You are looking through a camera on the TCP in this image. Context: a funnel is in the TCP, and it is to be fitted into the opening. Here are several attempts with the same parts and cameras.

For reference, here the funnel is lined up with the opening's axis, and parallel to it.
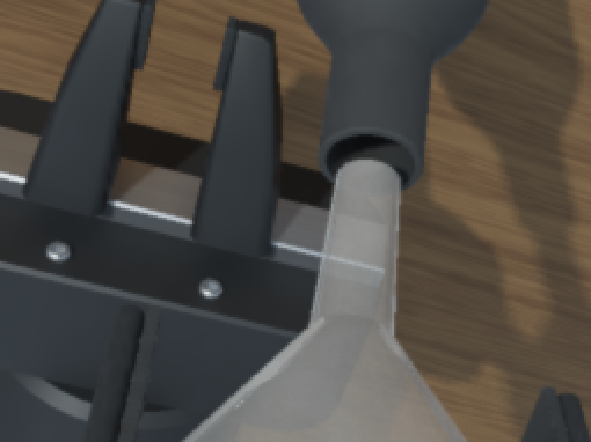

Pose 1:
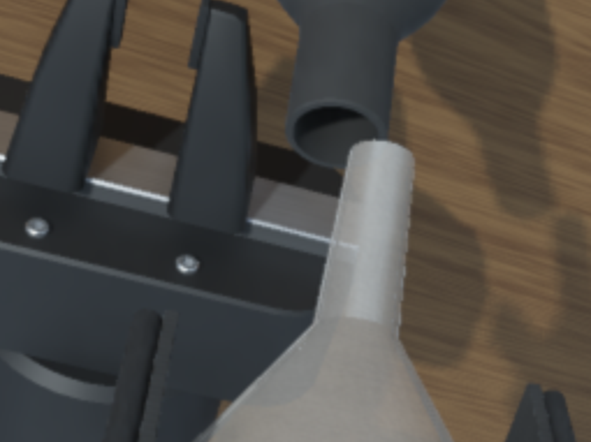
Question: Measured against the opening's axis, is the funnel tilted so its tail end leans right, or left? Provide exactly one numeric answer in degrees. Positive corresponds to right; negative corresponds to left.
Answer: -2
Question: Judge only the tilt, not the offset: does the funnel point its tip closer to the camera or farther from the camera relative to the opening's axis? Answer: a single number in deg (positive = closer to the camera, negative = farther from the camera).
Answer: 10

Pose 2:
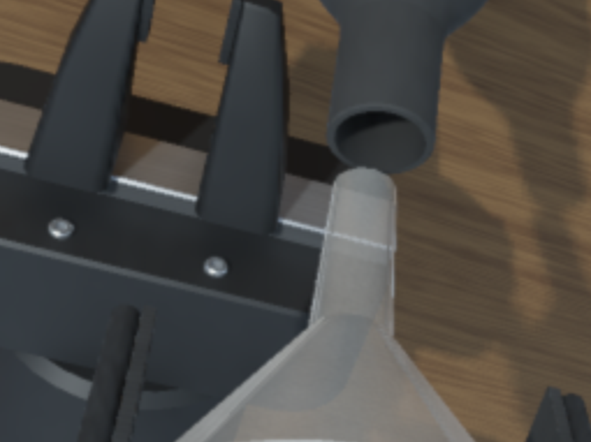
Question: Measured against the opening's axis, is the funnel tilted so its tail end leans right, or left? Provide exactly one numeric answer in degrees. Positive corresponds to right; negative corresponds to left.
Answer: 1
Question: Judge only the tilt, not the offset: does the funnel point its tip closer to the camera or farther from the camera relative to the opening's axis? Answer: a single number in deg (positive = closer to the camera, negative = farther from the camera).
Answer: -5

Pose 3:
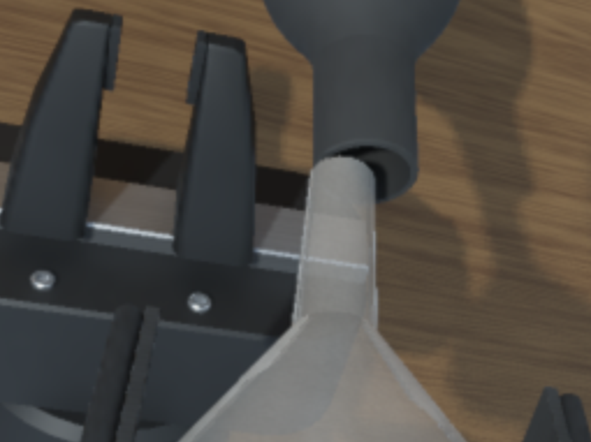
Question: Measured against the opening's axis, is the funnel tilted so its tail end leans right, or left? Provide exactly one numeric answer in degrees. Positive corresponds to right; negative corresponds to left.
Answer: -3
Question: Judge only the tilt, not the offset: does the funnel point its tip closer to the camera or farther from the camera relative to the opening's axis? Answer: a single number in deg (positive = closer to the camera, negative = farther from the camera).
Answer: -2
